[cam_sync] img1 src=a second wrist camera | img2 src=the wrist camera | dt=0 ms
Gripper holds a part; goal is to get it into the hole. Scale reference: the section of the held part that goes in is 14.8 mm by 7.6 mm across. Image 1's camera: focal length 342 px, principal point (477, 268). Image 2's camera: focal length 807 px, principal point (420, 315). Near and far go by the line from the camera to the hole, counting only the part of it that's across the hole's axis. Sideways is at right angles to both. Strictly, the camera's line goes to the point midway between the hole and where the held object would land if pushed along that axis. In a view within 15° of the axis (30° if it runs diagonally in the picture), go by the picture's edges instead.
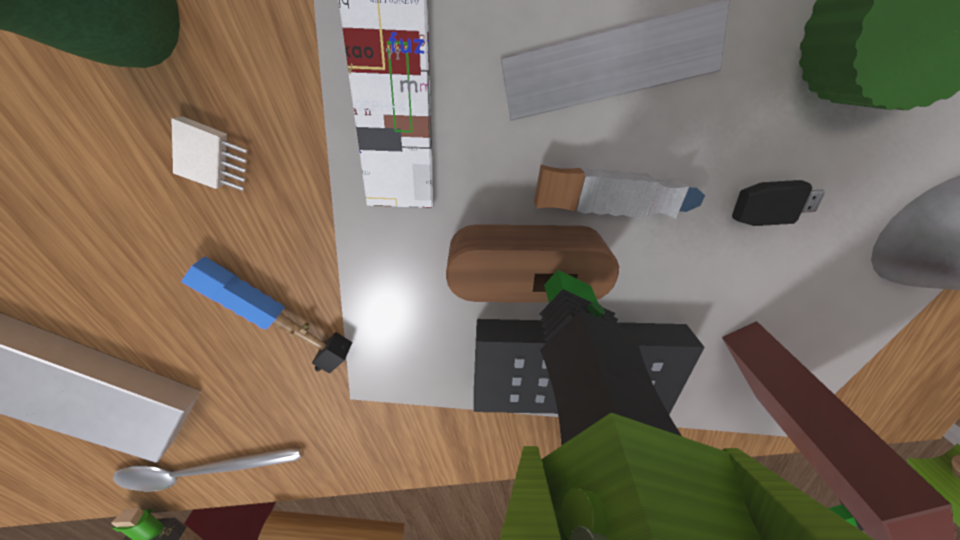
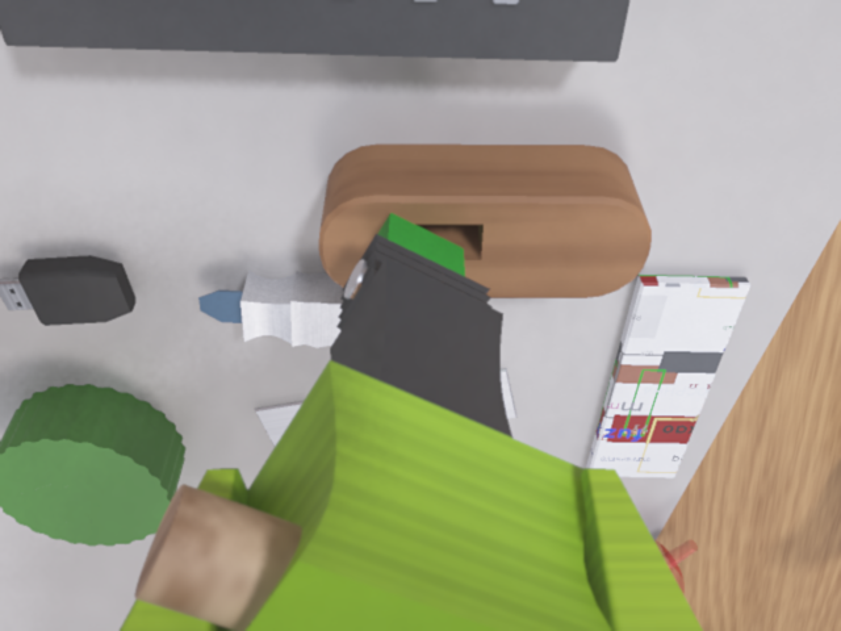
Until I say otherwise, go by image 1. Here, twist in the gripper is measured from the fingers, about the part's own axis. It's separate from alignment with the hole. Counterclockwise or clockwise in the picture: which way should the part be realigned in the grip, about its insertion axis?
counterclockwise

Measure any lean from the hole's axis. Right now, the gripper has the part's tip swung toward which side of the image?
Right

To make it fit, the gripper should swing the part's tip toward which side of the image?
Left

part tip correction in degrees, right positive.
-2

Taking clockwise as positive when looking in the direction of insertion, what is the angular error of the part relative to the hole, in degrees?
29°

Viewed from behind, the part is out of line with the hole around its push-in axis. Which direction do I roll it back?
Counterclockwise

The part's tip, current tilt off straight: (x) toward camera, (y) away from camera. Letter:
x

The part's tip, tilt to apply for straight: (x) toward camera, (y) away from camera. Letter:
y

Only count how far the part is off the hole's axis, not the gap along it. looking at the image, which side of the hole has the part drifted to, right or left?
right

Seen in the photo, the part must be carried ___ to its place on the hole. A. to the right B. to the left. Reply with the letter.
B
